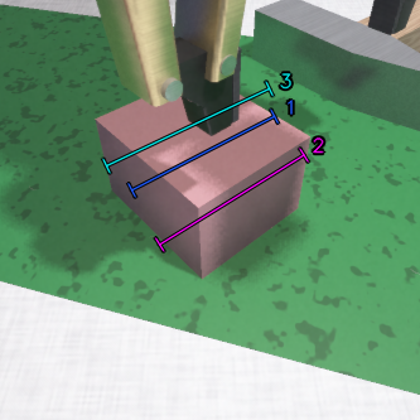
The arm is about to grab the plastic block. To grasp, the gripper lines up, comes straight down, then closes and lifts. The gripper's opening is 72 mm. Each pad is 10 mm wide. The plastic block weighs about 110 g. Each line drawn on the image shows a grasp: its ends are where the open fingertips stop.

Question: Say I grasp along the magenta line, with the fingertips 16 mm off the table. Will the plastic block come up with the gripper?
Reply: Yes.
